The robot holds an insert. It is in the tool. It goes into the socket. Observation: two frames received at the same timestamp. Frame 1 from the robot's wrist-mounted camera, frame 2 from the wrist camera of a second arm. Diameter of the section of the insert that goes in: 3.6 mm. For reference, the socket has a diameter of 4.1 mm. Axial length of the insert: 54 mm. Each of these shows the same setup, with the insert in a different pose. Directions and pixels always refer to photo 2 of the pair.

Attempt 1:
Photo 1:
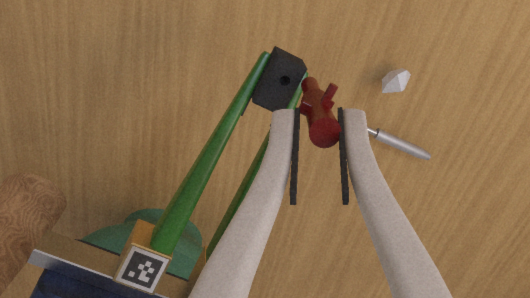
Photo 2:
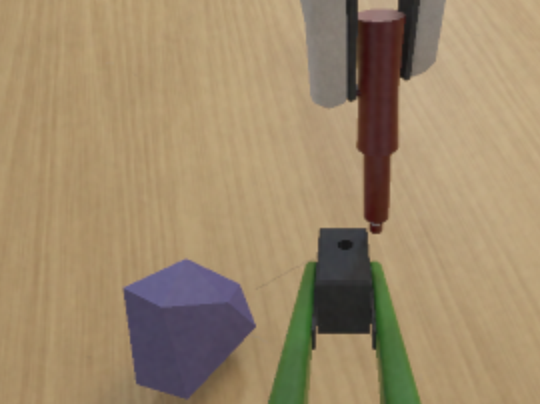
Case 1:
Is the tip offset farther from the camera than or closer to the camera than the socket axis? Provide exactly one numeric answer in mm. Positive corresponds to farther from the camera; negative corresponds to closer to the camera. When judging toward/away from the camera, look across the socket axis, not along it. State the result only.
5
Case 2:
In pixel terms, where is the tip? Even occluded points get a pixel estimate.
(375, 230)
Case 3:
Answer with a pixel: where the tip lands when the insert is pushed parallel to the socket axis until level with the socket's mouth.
(375, 234)
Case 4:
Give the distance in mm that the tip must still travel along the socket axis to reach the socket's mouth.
1 mm

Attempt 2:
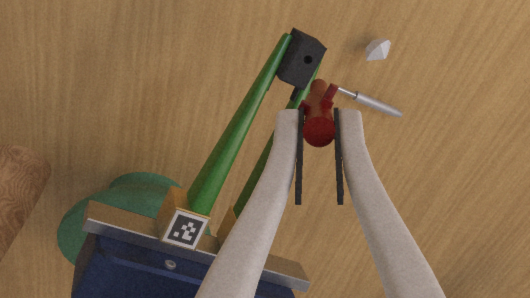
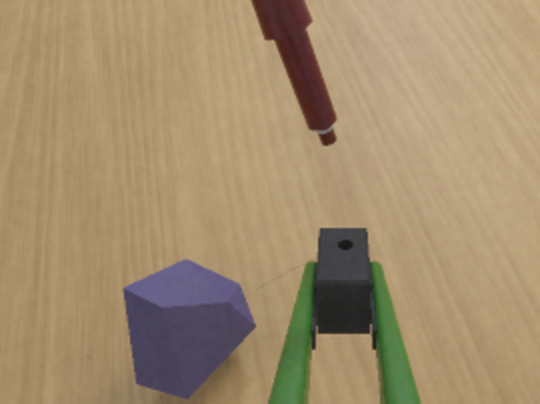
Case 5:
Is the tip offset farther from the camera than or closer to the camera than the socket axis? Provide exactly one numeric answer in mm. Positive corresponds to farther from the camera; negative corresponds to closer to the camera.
-2
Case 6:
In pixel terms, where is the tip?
(329, 141)
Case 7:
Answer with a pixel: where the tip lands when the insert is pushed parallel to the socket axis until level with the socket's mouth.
(332, 249)
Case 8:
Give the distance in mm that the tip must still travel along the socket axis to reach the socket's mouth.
30 mm

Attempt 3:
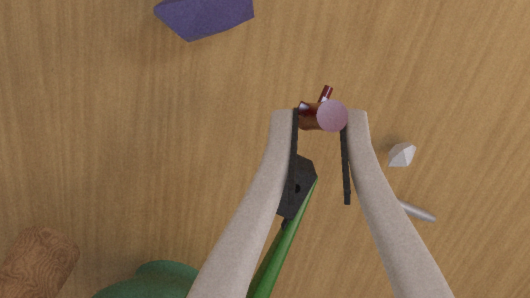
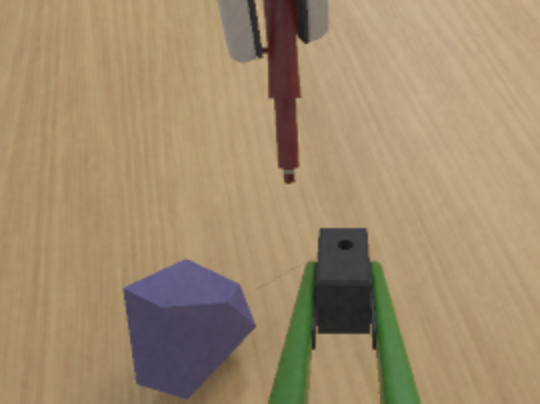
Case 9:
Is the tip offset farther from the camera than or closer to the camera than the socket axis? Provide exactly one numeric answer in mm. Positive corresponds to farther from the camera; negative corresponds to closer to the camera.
28
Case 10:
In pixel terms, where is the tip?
(289, 182)
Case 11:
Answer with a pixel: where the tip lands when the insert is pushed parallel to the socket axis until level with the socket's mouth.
(290, 189)
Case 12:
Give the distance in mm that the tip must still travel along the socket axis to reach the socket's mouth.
3 mm

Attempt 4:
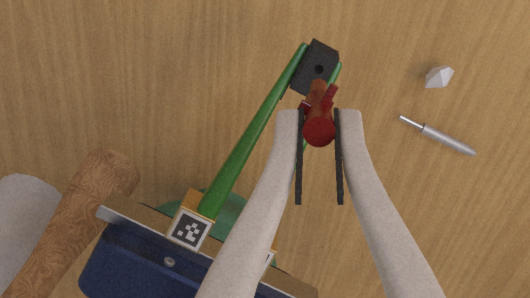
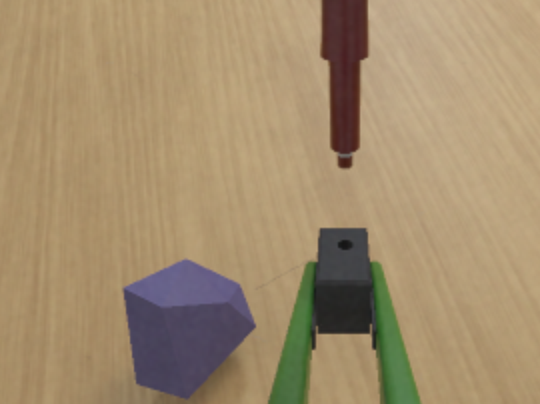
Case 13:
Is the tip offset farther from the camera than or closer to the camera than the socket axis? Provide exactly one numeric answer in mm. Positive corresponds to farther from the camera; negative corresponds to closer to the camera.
0
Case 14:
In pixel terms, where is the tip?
(345, 165)
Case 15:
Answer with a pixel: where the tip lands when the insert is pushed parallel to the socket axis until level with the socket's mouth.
(345, 244)
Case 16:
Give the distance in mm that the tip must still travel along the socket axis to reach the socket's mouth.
23 mm

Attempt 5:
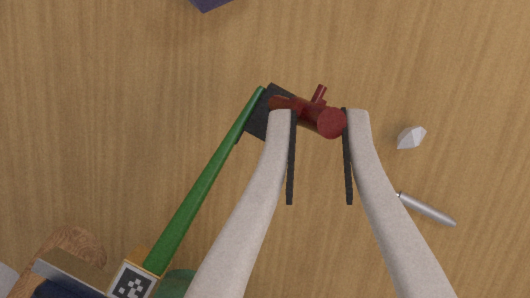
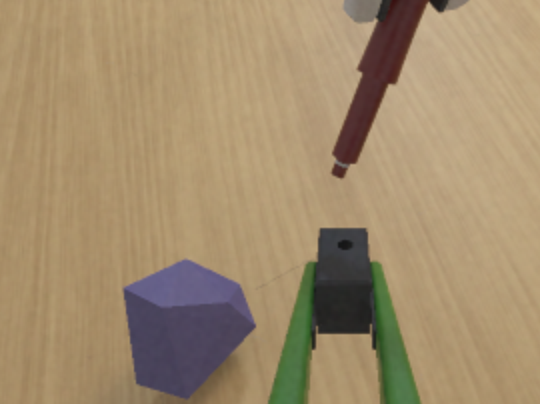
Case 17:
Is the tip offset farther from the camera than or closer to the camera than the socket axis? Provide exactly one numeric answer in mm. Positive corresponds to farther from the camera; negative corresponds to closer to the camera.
5
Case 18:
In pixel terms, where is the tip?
(337, 175)
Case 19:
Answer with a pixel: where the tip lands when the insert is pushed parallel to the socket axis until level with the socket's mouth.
(338, 232)
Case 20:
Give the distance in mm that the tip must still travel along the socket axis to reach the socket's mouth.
17 mm
